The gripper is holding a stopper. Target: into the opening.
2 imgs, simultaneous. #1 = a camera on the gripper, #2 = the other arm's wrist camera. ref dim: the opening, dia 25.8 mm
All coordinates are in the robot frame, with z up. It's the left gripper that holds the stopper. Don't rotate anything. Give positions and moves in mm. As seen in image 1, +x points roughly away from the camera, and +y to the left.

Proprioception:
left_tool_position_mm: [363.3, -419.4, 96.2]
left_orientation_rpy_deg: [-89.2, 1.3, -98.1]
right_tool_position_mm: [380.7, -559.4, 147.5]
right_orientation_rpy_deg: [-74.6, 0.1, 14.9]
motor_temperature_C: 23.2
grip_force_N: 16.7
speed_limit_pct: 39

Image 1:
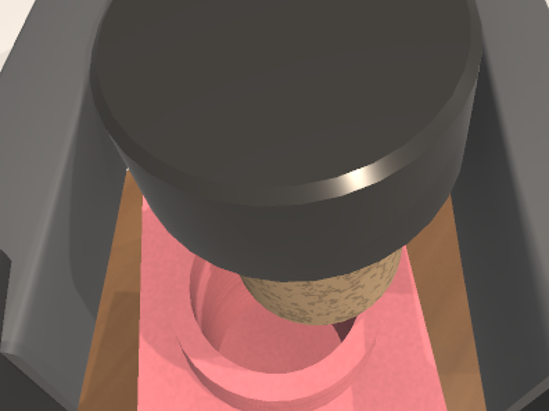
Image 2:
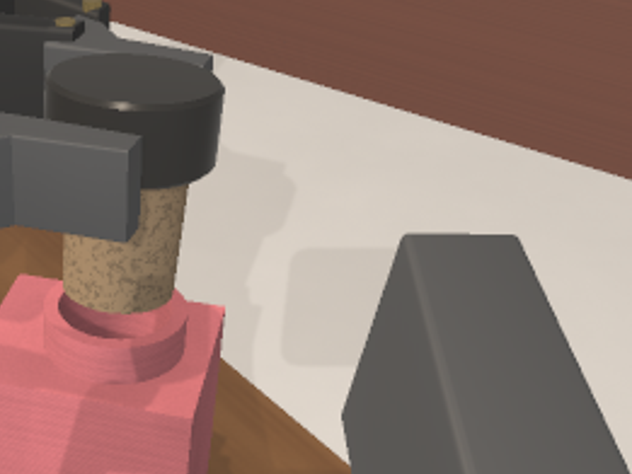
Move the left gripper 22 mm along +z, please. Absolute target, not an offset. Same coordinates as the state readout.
[363.3, -419.4, 118.2]

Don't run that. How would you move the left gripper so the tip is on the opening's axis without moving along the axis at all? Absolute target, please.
[361.5, -413.2, 96.2]
